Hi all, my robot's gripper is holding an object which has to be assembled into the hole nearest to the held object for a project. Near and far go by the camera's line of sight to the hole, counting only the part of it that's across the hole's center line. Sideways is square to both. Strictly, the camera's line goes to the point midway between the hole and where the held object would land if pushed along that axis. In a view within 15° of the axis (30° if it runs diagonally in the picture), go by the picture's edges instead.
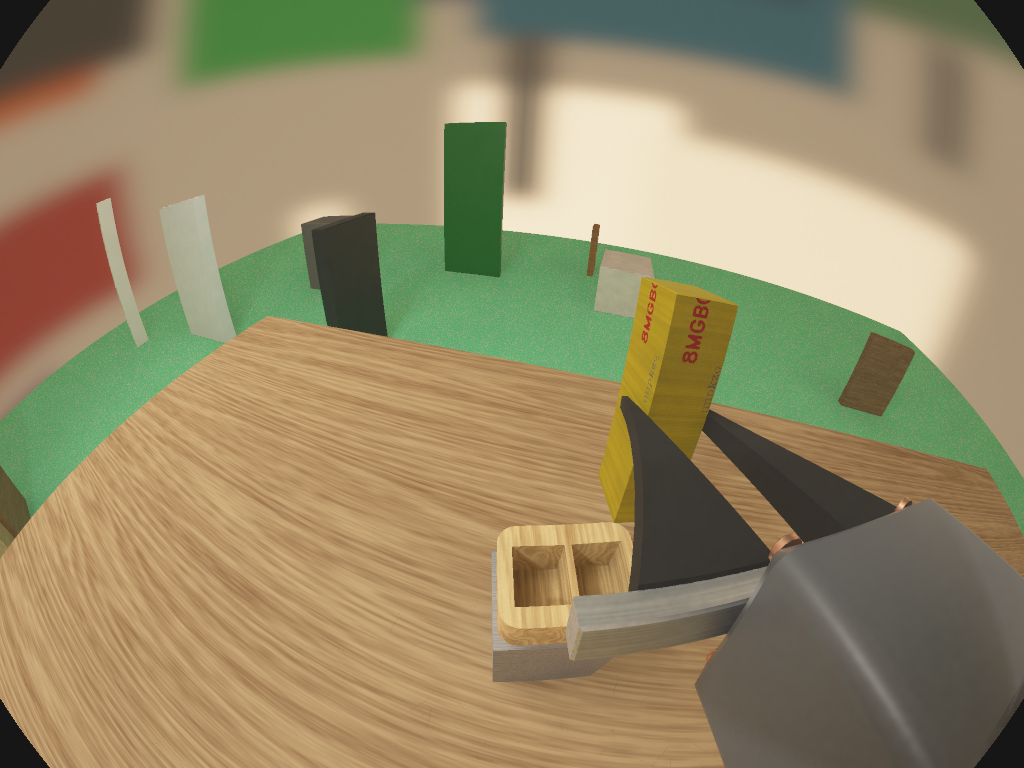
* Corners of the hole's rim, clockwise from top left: (571, 544), (621, 540), (634, 597), (580, 603)
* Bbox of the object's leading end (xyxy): [598, 476, 665, 523]
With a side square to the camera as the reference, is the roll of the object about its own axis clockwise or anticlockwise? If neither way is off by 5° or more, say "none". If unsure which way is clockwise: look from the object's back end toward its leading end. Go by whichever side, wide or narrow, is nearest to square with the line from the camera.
Anticlockwise
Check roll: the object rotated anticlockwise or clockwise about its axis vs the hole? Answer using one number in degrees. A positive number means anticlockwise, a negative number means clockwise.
-1
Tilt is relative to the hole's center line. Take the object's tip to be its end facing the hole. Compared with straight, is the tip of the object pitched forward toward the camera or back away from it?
The tip is pitched forward toward the camera.
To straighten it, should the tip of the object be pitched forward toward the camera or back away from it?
The tip should be pitched back away from the camera.
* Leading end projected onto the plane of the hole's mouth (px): (602, 558)
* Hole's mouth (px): (602, 570)
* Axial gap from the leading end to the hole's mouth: 50.3 mm
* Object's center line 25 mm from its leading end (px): (647, 446)
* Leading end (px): (630, 498)
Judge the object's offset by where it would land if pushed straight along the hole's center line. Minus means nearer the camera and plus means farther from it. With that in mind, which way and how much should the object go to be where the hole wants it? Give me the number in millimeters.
-6.3 mm
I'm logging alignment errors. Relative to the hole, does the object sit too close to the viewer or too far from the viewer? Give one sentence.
It sits too far from the viewer.
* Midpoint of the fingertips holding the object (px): (653, 400)
